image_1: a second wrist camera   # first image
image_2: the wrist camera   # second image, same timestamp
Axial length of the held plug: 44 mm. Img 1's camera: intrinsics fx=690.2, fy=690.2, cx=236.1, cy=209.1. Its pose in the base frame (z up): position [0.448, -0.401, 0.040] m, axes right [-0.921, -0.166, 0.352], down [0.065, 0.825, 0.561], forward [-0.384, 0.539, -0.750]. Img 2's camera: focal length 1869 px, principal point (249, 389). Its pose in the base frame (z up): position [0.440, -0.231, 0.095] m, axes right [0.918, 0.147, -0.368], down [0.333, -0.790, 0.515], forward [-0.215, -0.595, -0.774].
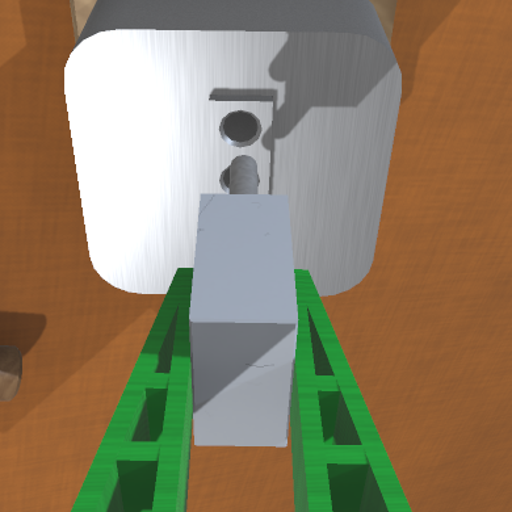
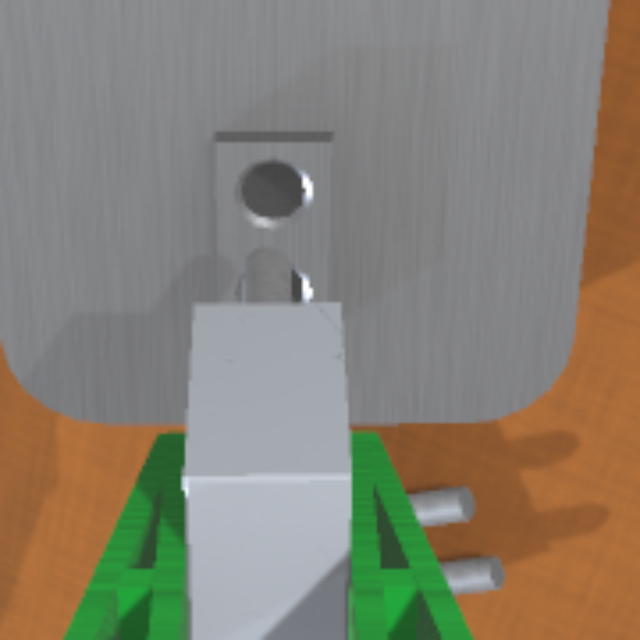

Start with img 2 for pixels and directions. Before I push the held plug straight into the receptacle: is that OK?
Yes. It's lined up and straight, so slide it straight in.
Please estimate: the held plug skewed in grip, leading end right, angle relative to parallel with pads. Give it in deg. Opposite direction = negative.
0
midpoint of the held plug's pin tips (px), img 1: (243, 194)
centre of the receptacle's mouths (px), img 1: (240, 155)
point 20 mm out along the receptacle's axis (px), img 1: (239, 216)
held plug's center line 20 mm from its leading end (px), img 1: (242, 267)
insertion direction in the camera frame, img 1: [0.01, -0.60, 0.80]
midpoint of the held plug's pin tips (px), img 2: (267, 319)
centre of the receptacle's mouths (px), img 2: (273, 244)
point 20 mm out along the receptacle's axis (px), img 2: (274, 344)
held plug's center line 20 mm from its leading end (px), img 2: (267, 433)
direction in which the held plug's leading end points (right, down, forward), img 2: [0.01, -0.55, 0.83]
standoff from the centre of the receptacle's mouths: 14 mm
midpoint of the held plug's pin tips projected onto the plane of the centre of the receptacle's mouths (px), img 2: (267, 250)
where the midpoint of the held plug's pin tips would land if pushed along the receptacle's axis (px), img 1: (243, 152)
